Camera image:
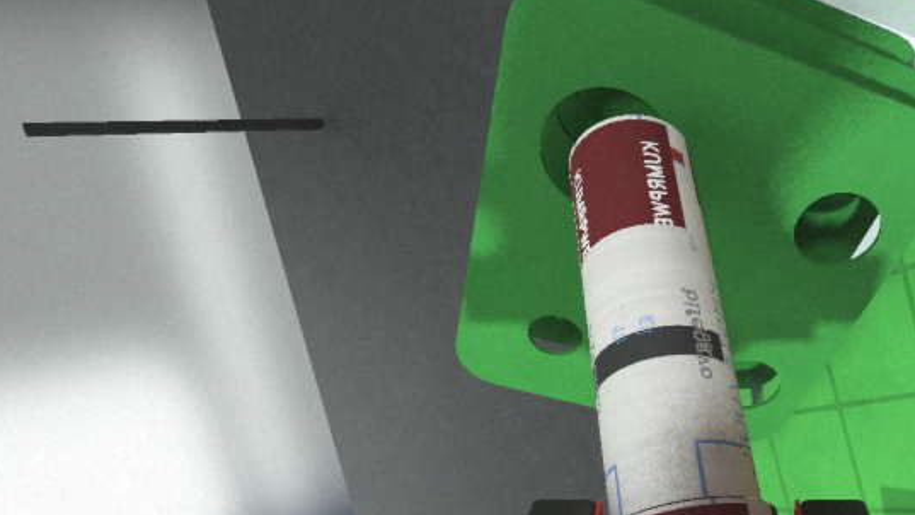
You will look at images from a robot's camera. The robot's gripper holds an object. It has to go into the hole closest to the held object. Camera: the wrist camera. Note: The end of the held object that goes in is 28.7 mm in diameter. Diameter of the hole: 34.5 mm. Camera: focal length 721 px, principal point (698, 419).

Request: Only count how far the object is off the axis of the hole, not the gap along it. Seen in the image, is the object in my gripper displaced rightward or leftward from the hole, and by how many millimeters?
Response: Rightward, 5.1 mm
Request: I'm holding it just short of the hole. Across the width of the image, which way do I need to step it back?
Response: To the left.
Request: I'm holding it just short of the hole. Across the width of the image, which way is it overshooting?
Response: To the right.
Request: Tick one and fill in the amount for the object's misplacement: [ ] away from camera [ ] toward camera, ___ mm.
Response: Toward camera, 6.8 mm
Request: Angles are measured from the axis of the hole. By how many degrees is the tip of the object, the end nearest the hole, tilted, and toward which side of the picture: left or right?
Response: 13° to the left
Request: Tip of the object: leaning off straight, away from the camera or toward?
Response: Toward
